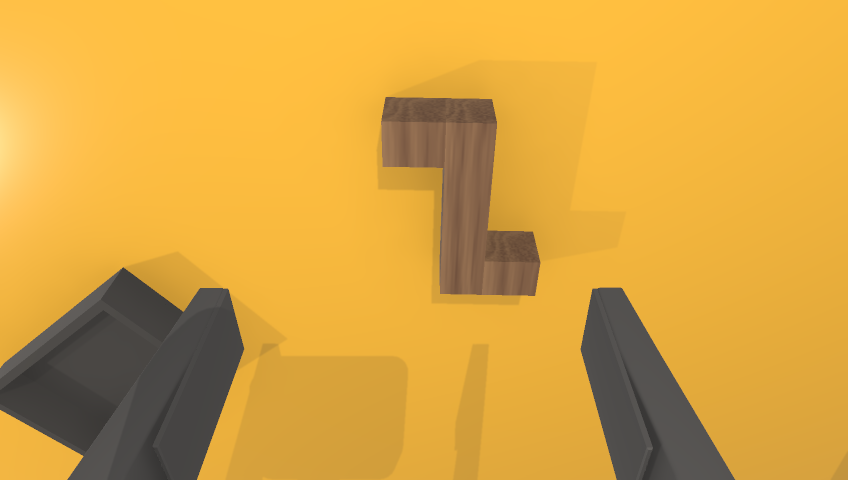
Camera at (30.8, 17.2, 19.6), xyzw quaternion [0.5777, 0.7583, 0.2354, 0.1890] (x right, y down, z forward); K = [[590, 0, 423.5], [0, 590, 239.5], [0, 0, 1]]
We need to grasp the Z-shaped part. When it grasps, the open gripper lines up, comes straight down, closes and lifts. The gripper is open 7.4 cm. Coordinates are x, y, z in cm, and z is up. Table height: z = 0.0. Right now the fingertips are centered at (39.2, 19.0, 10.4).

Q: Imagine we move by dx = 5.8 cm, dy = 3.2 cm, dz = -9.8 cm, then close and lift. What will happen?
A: It's held firmly, and lifts cleanly.
